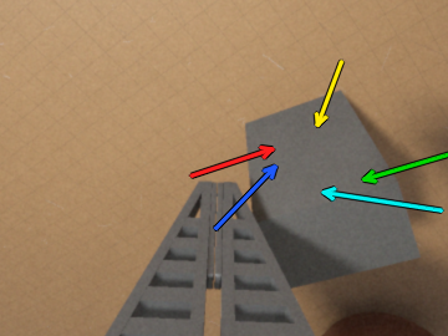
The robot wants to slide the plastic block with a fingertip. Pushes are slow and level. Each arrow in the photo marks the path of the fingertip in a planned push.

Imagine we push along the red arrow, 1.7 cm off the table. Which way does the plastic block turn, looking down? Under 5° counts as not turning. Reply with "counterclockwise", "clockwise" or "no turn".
clockwise
